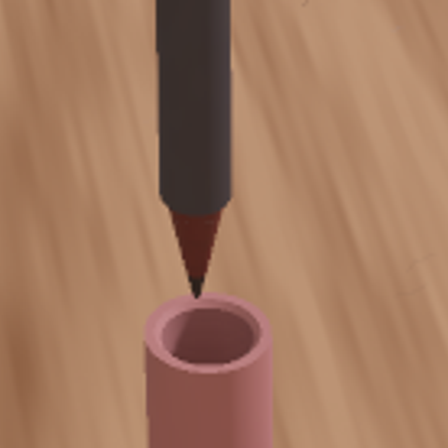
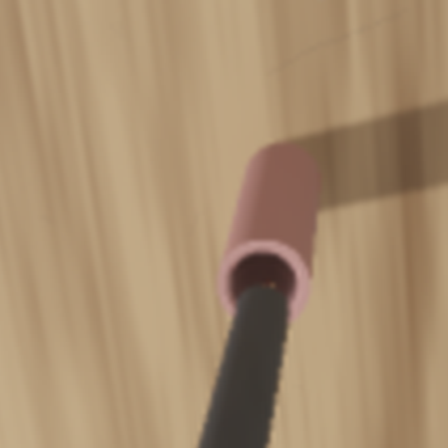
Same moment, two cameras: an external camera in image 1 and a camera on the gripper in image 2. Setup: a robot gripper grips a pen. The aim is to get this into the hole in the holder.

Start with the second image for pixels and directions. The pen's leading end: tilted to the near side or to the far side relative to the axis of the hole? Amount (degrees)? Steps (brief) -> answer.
If it were straight, the pen would be seen about 19° from end-on
It's seen about 17° from end-on
Its tail end leans 19 - 17 = 2° to the near side, so its leading end points to the far side
Answer: 2° to the far side

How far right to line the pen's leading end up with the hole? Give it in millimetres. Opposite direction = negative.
-0.8

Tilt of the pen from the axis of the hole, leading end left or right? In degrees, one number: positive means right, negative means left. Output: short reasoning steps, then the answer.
Leading end at (269, 282)
50 mm back along its center line: (244, 394)
If it were straight, that would be at (248, 408)
The difference has a component of 5.7 px left
At about 7.8 px/mm, that's 5.7 / 7.8 = 0.7 mm
Its tail end leans asin(0.7 / 50) = 1° that way, so its leading end points right
Answer: 1

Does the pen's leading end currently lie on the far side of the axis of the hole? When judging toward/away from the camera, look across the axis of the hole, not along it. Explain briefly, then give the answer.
The second image: leading end at (269, 282), hole at (263, 286)
The first image: leading end at (196, 296), hole at (207, 331)
Let g be the gap along the axis, d the offset away from the second image's camera, and s the offset to the right in the second image
s ≈ 0.8 mm
In the second image it looks -0.7 mm out along the axis: 0.32 g + 0.95 d = -0.7
In the first image it looks 4.1 mm out along the axis: 0.78 g + 0.63 d + 0.07 s = 4.1
Solving: g = 7.9 mm, d = -3.4 mm
Answer: No
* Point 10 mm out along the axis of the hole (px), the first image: (206, 265)
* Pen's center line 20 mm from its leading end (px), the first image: (195, 161)
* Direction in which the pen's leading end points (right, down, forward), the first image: [0.09, 0.84, 0.54]
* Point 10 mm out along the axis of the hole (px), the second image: (260, 306)
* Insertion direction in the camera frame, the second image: [0.03, -0.50, 0.86]
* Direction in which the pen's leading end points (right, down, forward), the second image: [0.04, -0.47, 0.88]
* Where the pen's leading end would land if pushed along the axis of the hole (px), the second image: (272, 266)
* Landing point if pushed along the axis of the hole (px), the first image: (198, 350)
